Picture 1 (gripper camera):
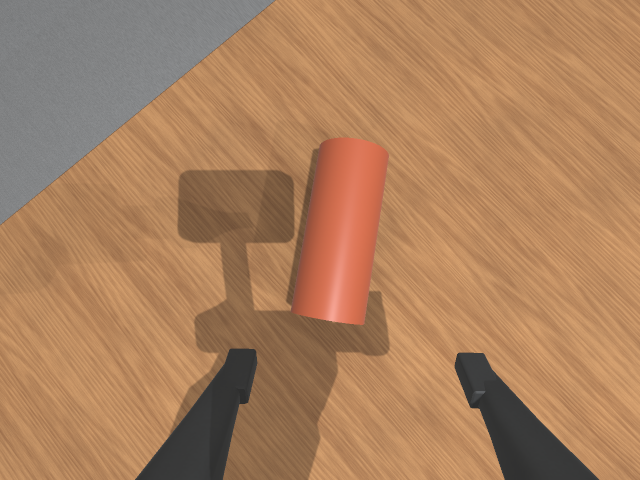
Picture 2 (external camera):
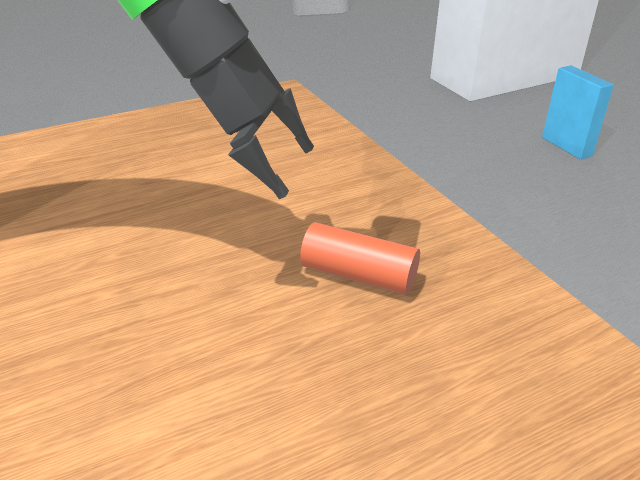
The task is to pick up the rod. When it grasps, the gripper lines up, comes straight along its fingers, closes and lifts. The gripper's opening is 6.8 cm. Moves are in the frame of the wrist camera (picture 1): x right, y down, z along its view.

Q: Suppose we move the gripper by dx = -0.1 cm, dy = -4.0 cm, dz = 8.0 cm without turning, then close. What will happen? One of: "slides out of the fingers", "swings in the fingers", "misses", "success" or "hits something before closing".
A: success

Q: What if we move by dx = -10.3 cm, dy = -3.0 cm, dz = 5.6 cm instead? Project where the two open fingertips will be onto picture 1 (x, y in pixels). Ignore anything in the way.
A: (67, 261) and (204, 263)

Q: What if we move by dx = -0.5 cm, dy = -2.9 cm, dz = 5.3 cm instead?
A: (265, 263) and (404, 265)

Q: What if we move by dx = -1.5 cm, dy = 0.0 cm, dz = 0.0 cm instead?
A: (213, 356) and (411, 359)

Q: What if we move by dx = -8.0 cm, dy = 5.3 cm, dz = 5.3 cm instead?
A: (110, 432) and (250, 435)

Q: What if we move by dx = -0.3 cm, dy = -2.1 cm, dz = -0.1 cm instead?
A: (248, 295) and (449, 298)

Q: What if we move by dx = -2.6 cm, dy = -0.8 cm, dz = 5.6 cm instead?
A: (222, 304) and (360, 306)

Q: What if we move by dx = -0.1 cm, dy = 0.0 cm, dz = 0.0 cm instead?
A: (254, 356) and (452, 359)

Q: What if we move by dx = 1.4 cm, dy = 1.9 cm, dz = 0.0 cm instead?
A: (298, 412) and (497, 416)
